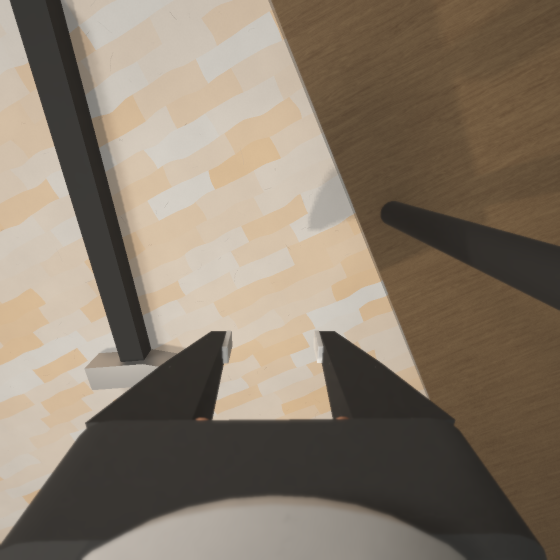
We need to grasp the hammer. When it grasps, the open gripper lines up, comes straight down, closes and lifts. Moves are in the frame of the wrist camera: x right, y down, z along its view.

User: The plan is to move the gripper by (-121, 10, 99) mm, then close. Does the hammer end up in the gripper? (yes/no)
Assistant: yes

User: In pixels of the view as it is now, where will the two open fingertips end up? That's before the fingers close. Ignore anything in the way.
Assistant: (98, 327) and (146, 327)
